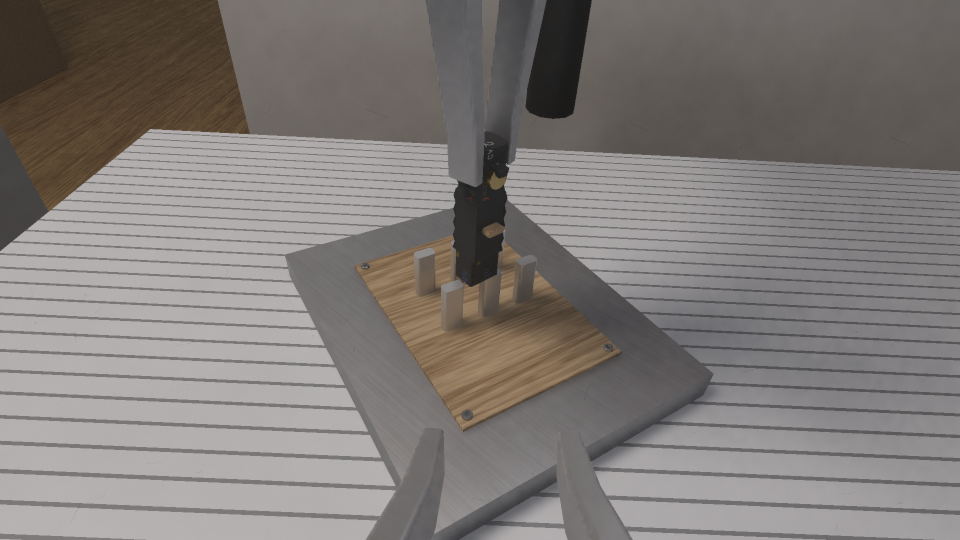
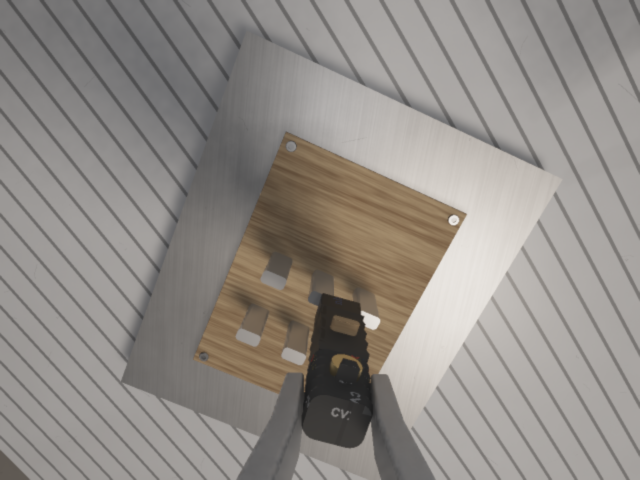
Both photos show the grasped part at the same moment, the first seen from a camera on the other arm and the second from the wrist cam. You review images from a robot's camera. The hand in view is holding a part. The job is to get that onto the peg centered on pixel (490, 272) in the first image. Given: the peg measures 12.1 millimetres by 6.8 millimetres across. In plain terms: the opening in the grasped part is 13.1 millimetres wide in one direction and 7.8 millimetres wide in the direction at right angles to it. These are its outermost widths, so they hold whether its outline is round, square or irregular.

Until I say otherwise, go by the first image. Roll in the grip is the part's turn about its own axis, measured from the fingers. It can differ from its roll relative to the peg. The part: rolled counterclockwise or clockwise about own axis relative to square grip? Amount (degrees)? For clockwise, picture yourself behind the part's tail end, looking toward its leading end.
15.8 degrees clockwise

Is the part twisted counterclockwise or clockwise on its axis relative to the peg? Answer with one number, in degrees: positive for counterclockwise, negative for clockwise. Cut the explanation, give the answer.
8.5

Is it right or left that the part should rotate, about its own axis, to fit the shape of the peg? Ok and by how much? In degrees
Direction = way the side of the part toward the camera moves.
8.5 degrees left

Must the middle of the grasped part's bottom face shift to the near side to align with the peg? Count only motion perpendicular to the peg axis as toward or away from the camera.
no

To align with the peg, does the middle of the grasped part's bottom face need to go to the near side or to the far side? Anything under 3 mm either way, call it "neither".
far side

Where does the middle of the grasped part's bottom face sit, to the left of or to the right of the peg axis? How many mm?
8.2 mm left

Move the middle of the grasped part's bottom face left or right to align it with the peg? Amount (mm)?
8.2 mm right

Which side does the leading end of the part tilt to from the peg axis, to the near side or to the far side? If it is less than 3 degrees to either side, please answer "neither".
neither
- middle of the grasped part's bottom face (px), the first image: [476, 274]
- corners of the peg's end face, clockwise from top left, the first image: [478, 272], [496, 266], [503, 272], [485, 279]
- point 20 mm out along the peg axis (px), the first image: [493, 243]
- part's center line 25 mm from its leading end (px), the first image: [478, 237]
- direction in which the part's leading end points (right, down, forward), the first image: [-0.05, 0.78, 0.62]
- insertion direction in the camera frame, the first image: [-0.05, 0.78, 0.62]
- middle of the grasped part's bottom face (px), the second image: [337, 310]
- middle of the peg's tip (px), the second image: [320, 300]
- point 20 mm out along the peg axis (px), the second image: [319, 319]
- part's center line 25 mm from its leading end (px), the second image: [337, 335]
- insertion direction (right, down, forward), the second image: [0.04, -0.28, 0.96]
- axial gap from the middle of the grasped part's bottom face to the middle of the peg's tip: 1.5 mm
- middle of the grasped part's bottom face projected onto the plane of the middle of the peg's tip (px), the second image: [337, 309]
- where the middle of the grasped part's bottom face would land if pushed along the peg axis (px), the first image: [476, 276]
